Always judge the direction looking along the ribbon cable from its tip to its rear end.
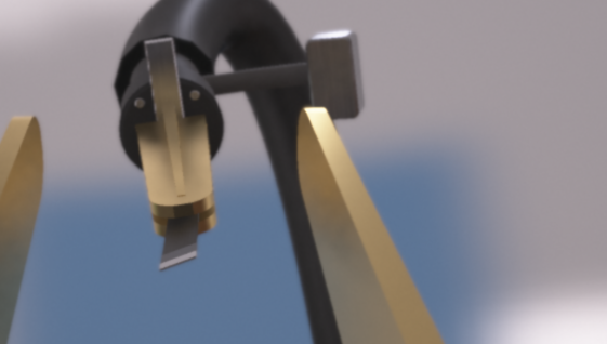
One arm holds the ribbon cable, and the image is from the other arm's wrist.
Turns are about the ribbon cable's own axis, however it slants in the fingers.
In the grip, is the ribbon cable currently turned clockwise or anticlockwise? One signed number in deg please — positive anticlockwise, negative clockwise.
14
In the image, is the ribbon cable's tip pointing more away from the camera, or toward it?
Toward
